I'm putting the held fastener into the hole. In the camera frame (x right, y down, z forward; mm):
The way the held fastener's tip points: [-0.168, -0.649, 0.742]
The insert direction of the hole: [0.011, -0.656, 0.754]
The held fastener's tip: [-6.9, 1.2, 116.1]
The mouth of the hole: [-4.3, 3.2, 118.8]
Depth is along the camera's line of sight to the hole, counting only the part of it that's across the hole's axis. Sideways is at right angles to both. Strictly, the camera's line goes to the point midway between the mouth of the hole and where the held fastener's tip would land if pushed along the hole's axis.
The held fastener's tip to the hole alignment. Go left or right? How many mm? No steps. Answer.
Right, 2.8 mm
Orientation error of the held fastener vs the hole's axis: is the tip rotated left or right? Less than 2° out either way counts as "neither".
Left
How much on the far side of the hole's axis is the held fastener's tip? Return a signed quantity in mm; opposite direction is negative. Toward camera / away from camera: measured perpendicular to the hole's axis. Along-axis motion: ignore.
-3.0
